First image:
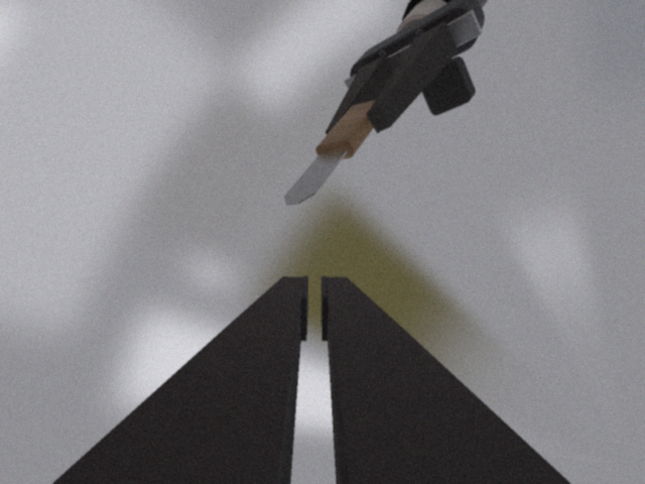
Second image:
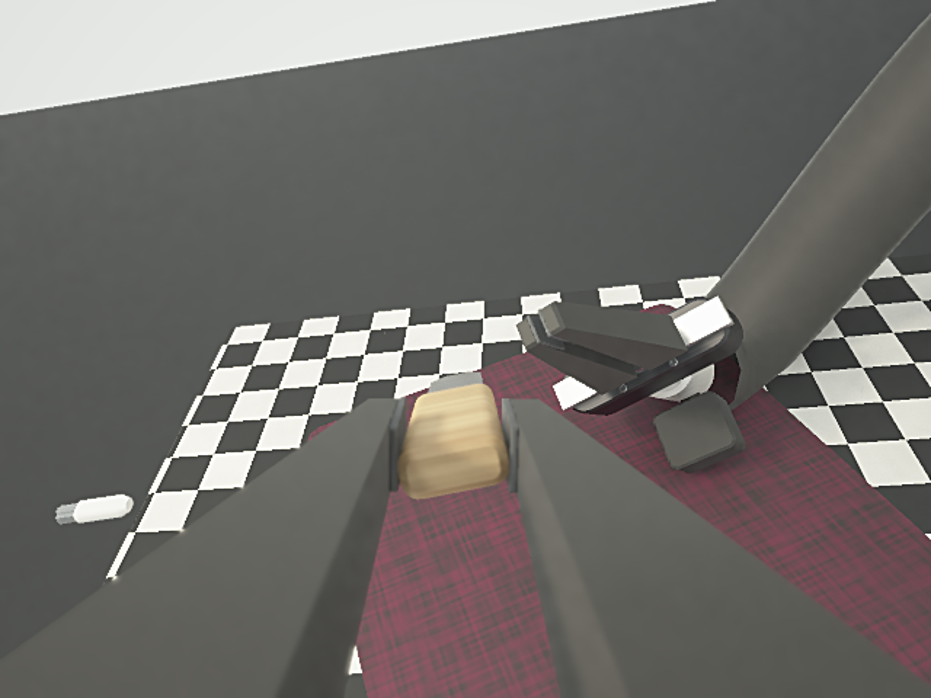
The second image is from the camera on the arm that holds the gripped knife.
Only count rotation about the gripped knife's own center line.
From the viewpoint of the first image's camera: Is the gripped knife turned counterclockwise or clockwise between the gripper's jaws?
clockwise
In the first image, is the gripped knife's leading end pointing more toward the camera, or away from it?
toward
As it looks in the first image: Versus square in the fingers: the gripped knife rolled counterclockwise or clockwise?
clockwise
